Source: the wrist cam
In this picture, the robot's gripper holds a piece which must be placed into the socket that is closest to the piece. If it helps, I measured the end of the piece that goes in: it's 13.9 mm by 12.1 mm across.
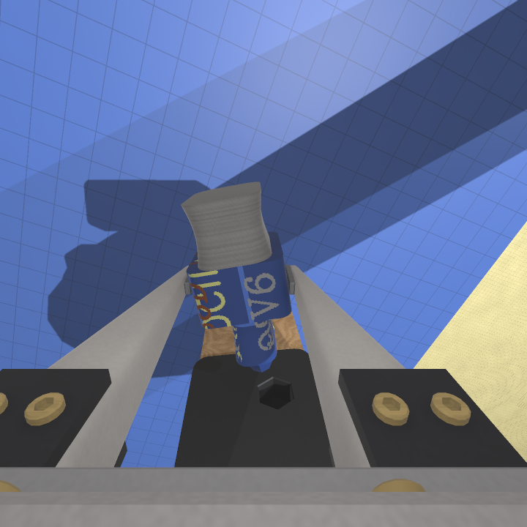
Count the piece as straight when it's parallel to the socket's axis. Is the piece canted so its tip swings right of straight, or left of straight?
Right
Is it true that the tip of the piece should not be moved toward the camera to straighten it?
Yes
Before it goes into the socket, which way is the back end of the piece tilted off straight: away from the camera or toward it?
The back end is tilted 3° away from the camera.
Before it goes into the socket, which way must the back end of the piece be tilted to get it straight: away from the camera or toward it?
The back end must be tilted 3° toward the camera.
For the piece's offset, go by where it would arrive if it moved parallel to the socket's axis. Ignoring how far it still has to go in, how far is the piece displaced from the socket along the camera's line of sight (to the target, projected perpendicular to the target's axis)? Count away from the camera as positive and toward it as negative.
+3 mm
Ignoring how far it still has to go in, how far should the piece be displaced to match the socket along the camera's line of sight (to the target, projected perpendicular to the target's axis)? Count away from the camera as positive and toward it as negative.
-3 mm
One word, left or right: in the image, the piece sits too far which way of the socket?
left
